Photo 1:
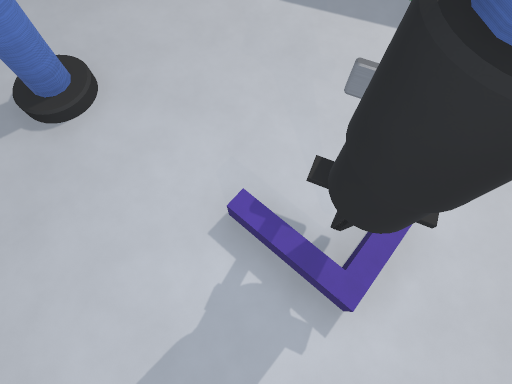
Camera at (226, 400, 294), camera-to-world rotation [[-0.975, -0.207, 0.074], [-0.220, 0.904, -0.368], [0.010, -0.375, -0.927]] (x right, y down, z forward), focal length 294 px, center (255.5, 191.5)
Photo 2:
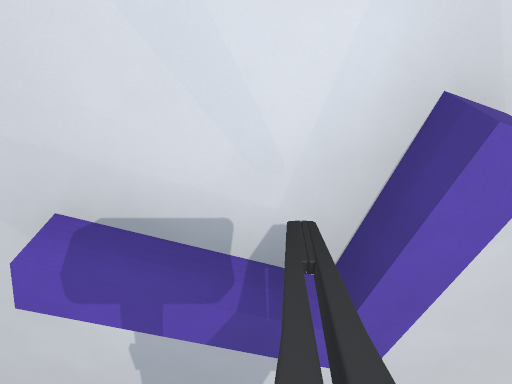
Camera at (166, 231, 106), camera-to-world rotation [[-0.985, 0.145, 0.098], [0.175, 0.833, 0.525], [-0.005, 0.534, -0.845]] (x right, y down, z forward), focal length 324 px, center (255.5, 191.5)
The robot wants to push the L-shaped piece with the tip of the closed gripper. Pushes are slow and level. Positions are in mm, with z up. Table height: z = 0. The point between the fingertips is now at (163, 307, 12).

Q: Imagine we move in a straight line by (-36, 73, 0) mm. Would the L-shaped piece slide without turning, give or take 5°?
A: No

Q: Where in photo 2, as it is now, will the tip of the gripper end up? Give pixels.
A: (391, 335)

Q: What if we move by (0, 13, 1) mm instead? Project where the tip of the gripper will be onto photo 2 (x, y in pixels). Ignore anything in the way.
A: (304, 254)

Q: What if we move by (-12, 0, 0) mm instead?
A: (332, 221)

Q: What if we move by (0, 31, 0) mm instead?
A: (307, 283)
